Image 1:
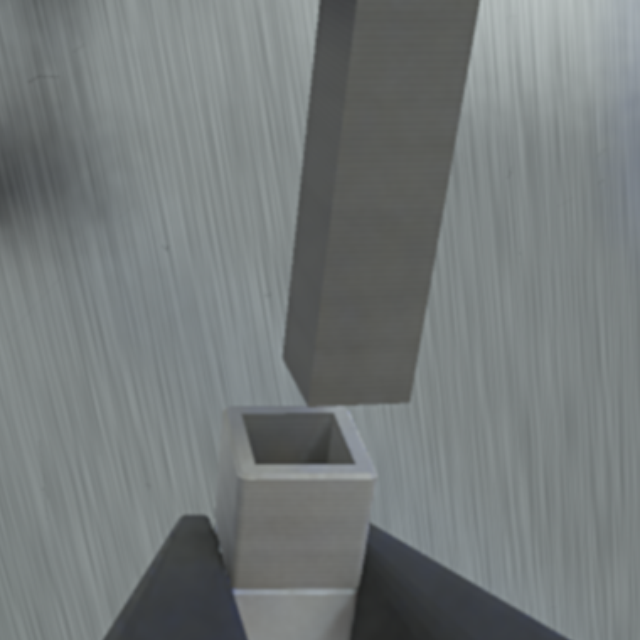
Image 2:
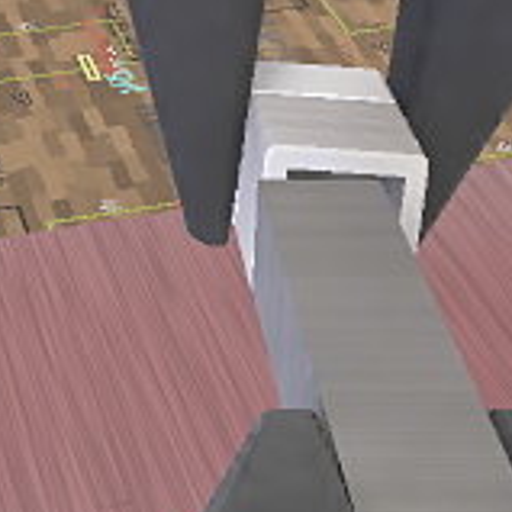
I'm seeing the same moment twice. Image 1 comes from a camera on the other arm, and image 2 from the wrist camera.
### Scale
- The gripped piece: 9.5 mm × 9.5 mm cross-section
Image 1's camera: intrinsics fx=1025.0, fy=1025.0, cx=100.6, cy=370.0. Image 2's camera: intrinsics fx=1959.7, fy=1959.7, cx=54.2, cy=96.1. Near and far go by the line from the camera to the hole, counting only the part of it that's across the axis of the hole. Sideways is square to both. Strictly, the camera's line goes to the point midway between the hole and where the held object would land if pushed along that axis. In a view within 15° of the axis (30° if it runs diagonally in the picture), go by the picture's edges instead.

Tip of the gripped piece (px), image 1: [343, 380]
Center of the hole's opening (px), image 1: [296, 437]
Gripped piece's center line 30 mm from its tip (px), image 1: [388, 55]
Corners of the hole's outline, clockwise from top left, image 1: [241, 413], [334, 412], [356, 464], [255, 465]
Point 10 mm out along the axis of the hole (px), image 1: [306, 349]
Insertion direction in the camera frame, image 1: [-0.01, 0.88, 0.48]
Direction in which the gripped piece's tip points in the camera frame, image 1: [-0.01, 0.88, 0.48]
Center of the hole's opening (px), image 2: [339, 228]
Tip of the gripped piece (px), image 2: [315, 236]
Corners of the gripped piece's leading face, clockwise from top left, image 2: [257, 179], [380, 179], [373, 292], [252, 292]
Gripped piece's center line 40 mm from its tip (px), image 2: [406, 499]
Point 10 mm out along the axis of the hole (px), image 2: [357, 277]
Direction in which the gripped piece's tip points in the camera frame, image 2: [-0.01, -0.32, 0.95]
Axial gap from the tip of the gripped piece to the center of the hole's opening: 7.9 mm
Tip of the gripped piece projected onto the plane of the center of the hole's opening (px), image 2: [302, 199]
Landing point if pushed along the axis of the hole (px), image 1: [333, 450]
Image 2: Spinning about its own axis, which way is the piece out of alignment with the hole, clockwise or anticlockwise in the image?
It's out anticlockwise.
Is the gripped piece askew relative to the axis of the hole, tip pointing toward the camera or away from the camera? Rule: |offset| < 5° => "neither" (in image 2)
neither
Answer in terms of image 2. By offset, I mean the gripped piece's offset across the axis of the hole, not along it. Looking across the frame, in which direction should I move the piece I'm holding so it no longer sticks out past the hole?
To the right.
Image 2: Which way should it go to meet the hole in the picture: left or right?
Right
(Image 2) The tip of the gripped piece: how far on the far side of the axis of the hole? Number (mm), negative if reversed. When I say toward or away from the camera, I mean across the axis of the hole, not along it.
-3.5
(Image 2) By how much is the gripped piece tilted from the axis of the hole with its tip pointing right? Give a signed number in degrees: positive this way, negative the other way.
0
